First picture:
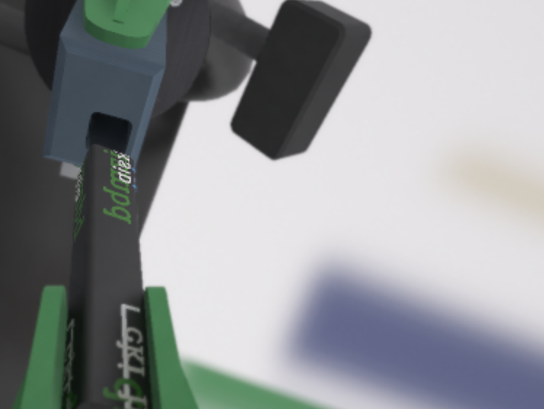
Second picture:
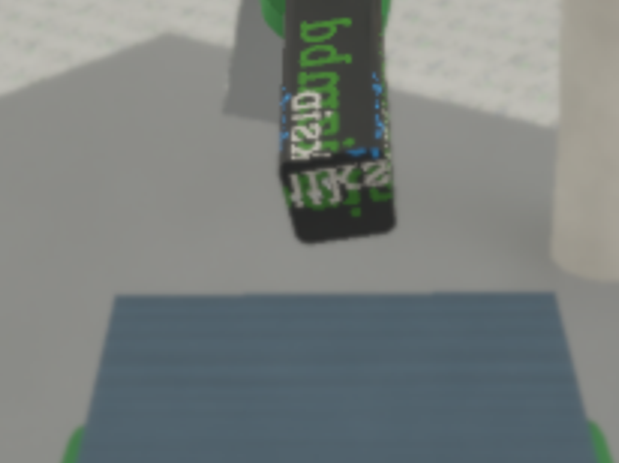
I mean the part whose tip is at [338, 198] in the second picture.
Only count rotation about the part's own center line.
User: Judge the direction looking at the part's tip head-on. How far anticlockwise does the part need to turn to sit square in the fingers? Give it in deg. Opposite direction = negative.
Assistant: -22
